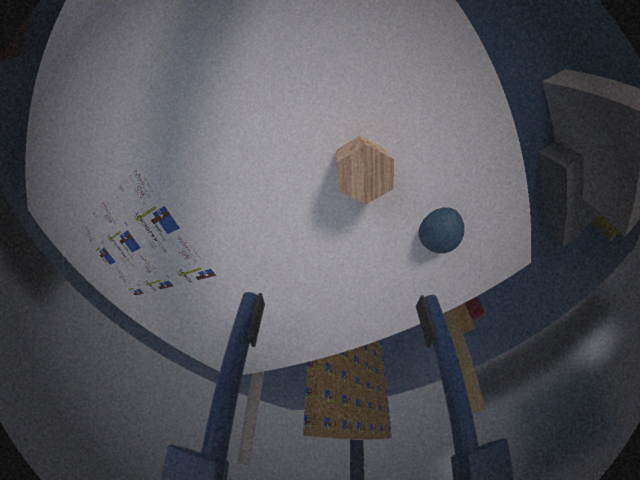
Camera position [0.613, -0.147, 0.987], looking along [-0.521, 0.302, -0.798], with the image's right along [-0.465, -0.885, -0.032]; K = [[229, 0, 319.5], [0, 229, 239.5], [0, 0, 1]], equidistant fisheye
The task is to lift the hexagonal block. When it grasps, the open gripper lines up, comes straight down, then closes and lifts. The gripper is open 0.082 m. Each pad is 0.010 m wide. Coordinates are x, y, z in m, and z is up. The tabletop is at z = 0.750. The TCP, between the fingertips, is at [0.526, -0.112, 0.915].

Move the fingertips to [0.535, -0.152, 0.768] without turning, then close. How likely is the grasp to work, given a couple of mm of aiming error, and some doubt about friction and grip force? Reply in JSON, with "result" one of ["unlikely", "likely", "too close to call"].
{"result": "likely"}

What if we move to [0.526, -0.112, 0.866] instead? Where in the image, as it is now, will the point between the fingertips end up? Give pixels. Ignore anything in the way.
[339, 244]

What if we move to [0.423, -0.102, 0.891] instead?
[376, 344]
